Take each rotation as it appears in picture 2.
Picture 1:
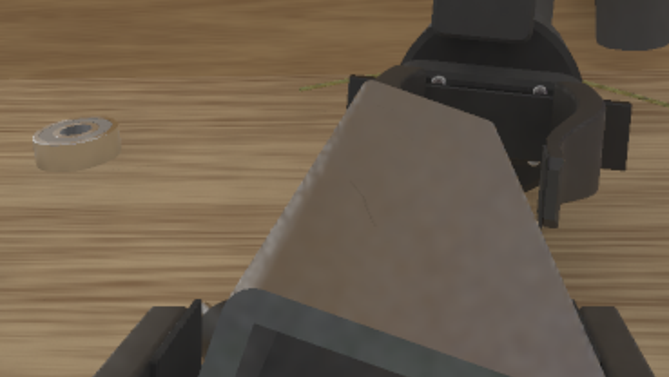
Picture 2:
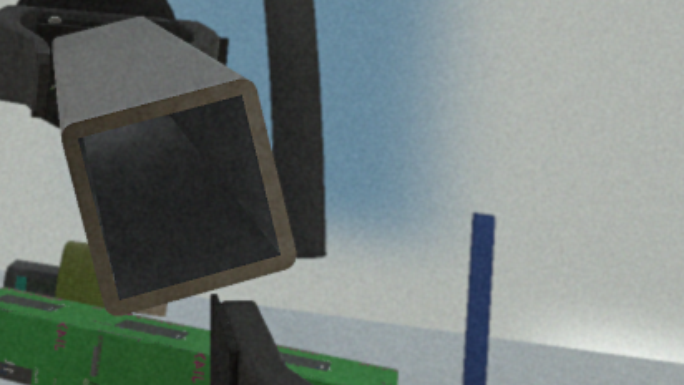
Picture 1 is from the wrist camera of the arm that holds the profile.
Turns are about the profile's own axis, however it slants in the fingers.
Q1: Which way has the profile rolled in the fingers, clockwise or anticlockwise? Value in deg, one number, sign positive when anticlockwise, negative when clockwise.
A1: 19.3

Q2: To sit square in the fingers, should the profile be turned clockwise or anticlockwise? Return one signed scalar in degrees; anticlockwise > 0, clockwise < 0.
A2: -19.3
